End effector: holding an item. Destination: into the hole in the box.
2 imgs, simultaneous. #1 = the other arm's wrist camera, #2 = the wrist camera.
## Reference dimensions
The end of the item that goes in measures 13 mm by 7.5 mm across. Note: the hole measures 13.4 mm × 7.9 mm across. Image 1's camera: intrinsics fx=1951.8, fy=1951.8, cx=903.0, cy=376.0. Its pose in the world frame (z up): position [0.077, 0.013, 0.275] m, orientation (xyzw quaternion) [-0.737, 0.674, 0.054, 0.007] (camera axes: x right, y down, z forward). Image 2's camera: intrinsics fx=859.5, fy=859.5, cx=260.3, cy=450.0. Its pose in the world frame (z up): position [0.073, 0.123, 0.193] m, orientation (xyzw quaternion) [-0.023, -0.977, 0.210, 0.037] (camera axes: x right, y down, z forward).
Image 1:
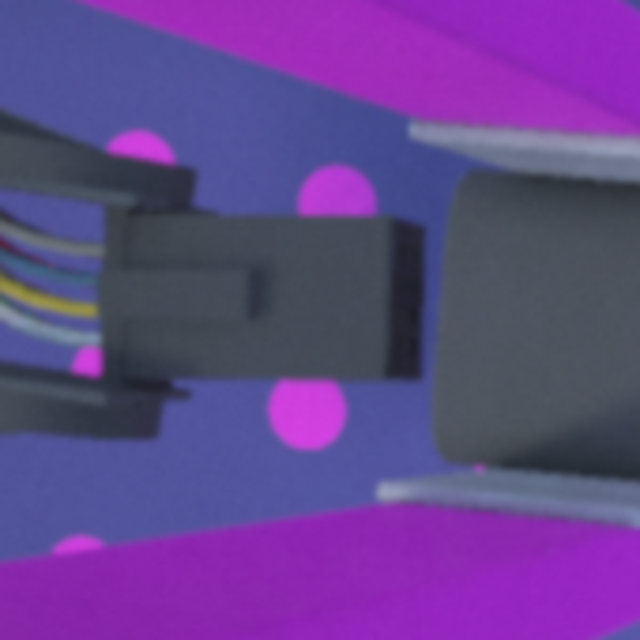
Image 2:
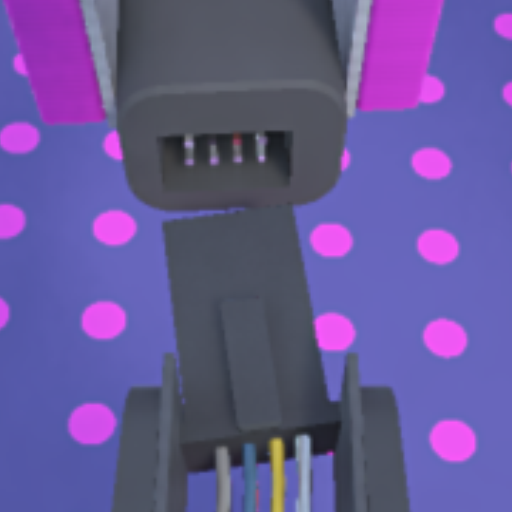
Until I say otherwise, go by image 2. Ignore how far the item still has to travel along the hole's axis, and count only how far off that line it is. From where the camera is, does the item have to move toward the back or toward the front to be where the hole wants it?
front
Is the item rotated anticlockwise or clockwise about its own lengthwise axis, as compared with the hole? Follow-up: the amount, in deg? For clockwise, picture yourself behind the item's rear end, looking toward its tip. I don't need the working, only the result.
2 degrees anticlockwise
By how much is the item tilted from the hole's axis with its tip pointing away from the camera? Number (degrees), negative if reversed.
-4
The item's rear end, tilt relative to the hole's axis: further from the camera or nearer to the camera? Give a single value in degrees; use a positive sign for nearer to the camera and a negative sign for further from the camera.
-4
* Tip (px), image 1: (408, 300)
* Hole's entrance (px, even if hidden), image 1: (474, 306)
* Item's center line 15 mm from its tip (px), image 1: (231, 299)
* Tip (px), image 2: (229, 233)
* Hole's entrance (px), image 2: (226, 162)
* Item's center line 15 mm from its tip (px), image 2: (249, 362)
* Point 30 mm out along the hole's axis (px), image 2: (241, 424)
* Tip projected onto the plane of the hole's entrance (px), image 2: (226, 184)
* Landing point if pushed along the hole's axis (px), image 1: (486, 307)
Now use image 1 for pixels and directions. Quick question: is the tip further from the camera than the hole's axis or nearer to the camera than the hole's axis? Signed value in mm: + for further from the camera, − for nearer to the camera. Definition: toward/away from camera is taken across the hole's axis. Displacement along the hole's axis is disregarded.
3.2
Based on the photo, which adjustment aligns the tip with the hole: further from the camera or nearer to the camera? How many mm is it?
3.2 mm nearer
